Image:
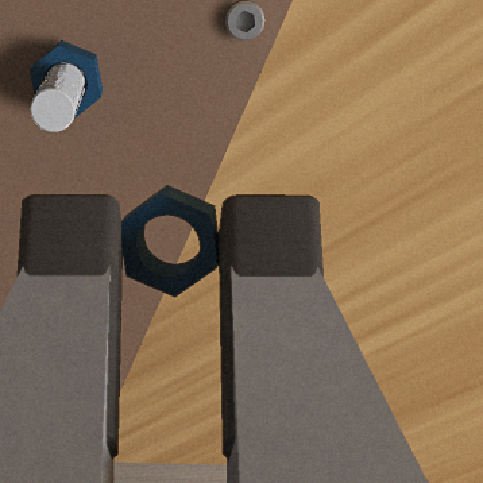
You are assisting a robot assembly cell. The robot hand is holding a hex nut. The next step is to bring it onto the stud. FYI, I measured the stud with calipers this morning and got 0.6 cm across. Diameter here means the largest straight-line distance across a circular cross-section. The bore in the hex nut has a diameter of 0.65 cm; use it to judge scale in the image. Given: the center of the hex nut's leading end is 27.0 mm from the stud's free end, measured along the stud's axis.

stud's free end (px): (52, 110)
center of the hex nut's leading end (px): (174, 234)
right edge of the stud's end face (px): (74, 115)
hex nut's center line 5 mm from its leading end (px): (168, 246)
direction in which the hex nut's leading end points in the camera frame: [0.12, -0.28, 0.95]
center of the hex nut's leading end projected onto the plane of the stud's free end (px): (173, 160)
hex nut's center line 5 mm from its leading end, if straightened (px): (174, 252)

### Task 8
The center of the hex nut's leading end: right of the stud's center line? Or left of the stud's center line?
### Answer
right

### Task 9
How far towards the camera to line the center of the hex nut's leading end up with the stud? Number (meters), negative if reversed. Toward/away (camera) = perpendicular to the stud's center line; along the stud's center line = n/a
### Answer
0.003

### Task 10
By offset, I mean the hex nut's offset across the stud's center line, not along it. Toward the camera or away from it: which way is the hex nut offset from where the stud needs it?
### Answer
Away

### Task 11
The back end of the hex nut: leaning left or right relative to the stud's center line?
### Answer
left
